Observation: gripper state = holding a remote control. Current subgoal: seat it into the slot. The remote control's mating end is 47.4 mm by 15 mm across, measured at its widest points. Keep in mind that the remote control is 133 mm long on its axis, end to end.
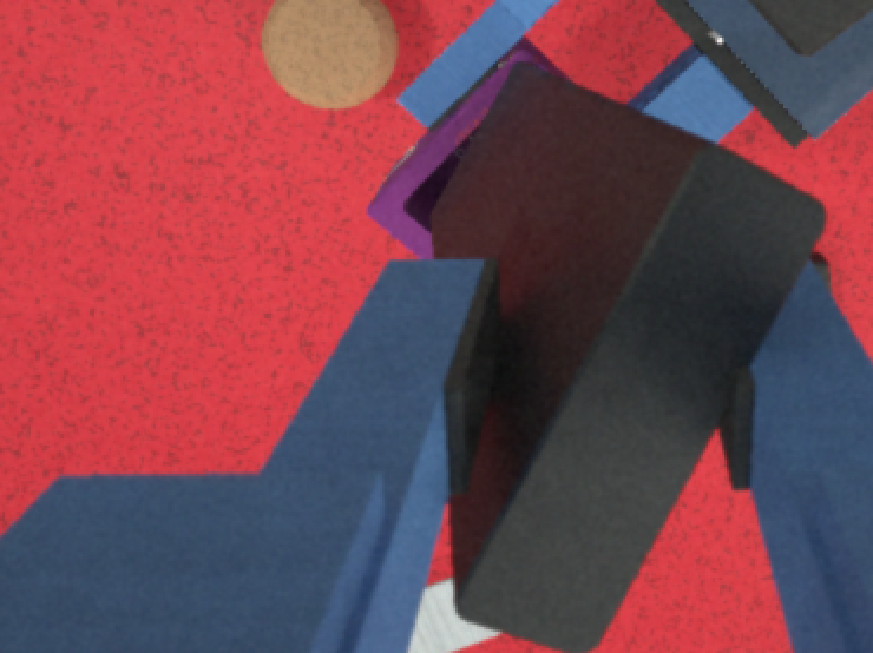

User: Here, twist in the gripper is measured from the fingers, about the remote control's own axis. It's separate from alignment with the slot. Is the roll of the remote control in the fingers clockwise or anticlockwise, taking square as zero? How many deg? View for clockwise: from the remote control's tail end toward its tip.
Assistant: 30° clockwise
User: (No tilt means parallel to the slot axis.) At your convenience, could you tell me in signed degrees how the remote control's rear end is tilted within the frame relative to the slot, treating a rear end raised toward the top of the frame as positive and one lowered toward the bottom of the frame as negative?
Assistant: +4°
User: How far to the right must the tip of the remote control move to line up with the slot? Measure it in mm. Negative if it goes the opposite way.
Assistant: -4
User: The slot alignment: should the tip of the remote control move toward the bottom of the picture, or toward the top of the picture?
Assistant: Down
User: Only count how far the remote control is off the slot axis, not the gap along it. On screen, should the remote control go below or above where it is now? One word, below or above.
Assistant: below
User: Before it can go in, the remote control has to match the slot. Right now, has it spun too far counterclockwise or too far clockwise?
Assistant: counterclockwise
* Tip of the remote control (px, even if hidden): (498, 151)
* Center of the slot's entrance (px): (483, 162)
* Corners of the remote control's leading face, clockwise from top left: (518, 59), (565, 86), (478, 242), (429, 219)
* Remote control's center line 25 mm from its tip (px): (509, 170)
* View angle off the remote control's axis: 12°
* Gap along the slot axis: 6 mm
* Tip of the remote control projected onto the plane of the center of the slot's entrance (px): (498, 145)
